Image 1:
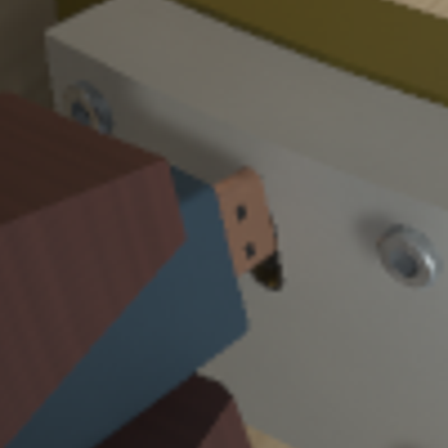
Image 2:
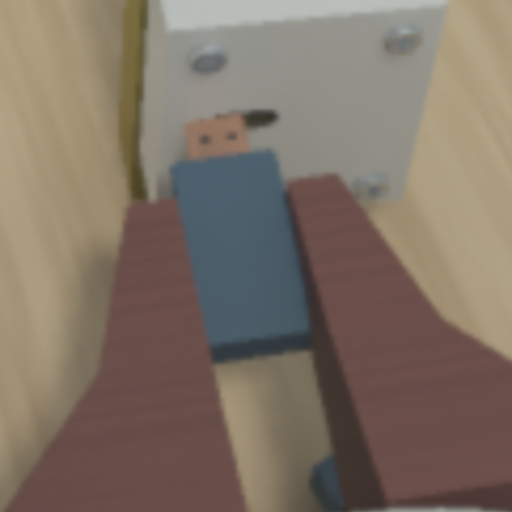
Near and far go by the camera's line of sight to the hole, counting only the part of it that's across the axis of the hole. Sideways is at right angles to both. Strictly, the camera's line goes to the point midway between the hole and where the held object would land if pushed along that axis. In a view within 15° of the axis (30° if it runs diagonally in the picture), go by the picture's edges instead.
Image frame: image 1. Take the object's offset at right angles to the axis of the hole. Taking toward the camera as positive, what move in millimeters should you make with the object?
-3.9 mm
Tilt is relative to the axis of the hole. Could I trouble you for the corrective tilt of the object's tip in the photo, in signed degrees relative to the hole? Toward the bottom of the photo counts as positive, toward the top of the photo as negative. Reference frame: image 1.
-5°
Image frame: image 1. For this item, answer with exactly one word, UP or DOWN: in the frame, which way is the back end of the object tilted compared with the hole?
UP
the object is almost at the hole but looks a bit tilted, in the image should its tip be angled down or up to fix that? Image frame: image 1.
its tip should be angled up.
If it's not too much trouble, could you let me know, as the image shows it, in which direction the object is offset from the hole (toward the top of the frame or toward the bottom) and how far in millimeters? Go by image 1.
Toward the top of the frame, 2.1 mm
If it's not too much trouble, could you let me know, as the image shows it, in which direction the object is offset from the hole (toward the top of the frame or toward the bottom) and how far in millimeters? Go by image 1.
Toward the top of the frame, 2.1 mm
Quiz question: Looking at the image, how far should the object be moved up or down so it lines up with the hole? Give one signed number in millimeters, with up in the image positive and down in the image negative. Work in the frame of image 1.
-2.1 mm
